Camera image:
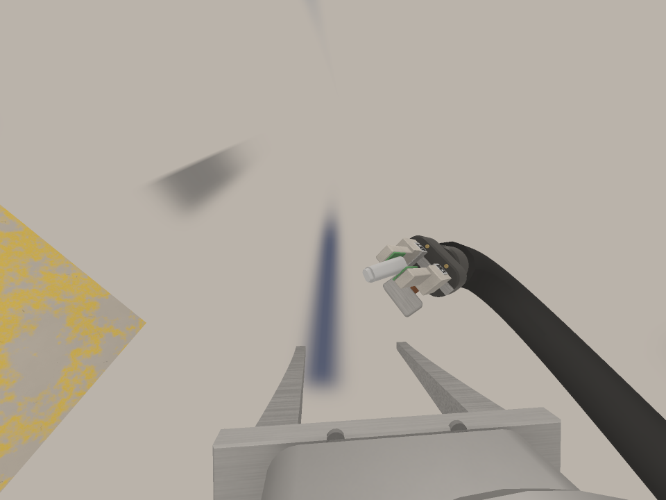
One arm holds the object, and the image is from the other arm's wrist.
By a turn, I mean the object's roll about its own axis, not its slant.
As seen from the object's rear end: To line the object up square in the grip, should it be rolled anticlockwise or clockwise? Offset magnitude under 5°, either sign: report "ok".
Clockwise
